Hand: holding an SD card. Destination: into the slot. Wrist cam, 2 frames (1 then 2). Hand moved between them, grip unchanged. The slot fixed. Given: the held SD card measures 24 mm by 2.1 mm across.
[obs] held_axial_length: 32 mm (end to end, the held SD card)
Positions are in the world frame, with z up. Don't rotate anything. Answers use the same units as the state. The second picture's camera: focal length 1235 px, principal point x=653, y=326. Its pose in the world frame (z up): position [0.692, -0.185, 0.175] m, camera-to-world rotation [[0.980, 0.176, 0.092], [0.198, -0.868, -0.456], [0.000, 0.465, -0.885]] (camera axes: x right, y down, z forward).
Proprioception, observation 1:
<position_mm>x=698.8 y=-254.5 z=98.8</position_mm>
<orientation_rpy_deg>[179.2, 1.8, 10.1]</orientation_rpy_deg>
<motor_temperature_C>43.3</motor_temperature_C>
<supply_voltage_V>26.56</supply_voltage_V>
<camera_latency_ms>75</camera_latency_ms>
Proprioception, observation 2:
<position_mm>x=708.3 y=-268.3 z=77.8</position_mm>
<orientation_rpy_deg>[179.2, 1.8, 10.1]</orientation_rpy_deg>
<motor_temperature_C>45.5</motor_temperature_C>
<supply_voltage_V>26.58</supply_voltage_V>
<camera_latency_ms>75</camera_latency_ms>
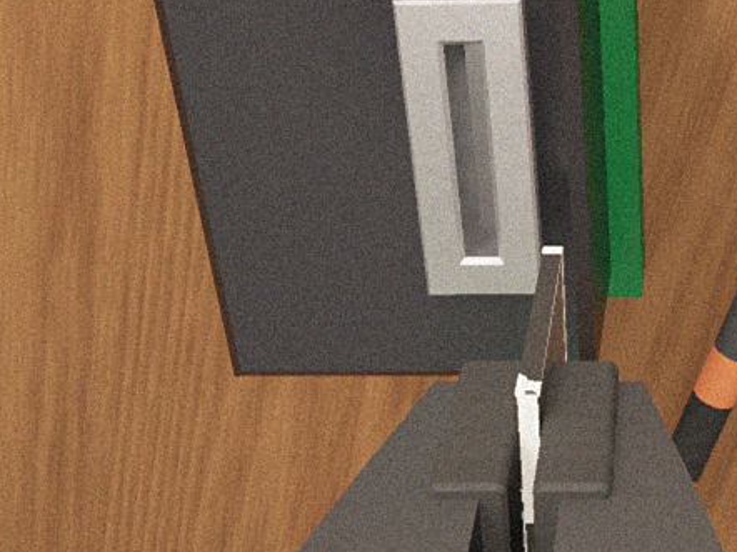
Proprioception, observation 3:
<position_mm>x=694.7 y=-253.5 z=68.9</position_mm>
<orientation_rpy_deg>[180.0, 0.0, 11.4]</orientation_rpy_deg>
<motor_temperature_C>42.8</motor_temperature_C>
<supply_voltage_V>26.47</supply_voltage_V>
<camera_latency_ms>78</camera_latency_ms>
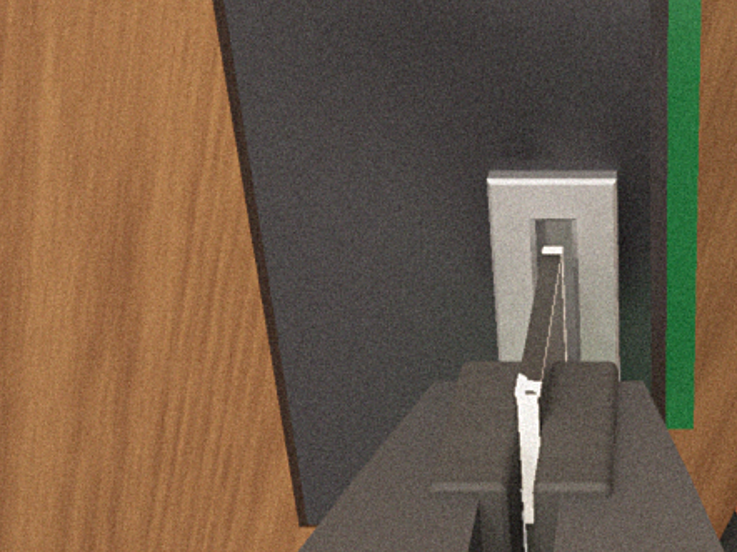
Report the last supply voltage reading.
26.47 V
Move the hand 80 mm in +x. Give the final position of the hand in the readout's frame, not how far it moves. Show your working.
Now at x=694.7 y=-253.5 z=68.9
Move by x=80.0 y=0.0 z=0.0
x: 694.7 + 80.0 = 774.7
y: -253.5 + 0.0 = -253.5
z: 68.9 + 0.0 = 68.9
Final answer: x=774.7 y=-253.5 z=68.9
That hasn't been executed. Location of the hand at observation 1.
x=698.8 y=-254.5 z=98.8
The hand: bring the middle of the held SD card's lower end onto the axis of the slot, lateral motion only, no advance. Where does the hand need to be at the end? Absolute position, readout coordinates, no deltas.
x=694.4 y=-251.9 z=68.9
